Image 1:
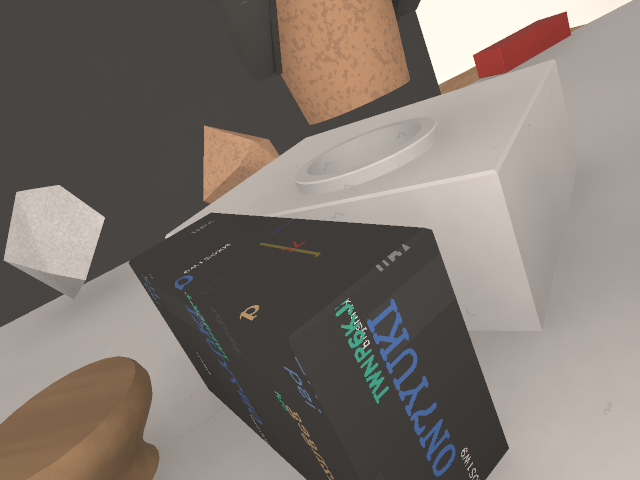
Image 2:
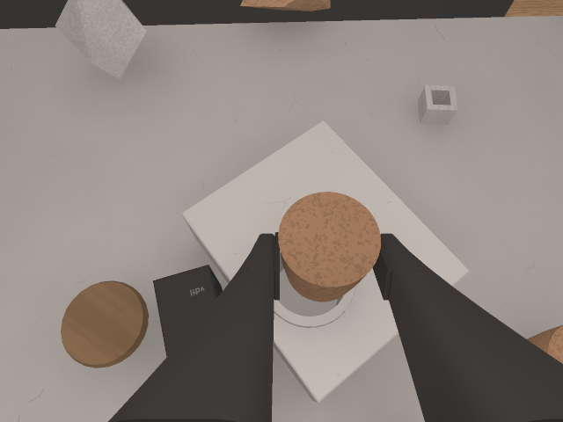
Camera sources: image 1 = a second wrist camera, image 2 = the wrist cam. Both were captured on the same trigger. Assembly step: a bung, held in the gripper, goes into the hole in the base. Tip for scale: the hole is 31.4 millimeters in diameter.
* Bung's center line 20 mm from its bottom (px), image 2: (326, 248)
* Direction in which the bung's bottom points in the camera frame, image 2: [0.00, 0.44, 0.90]
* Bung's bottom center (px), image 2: (321, 266)
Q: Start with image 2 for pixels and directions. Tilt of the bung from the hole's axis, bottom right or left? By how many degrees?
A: 1° right
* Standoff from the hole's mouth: 10.8 mm
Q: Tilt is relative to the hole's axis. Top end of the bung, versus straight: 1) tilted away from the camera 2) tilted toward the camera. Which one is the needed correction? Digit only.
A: 2
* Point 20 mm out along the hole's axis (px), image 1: (333, 72)
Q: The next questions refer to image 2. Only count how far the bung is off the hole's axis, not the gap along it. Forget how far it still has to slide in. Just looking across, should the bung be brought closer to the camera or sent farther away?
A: closer
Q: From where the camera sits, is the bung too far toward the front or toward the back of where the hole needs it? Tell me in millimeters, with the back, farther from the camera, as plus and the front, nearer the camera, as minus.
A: +2.8 mm
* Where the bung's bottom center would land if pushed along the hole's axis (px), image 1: (373, 141)
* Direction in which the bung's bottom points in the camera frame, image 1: [0.40, 0.86, 0.31]
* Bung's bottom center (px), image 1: (358, 101)
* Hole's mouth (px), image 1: (362, 148)
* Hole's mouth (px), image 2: (308, 277)
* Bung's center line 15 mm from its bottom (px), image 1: (335, 43)
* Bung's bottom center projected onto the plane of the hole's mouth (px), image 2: (318, 273)
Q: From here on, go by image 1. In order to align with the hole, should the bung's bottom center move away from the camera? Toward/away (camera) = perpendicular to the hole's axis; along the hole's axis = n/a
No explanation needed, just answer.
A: No
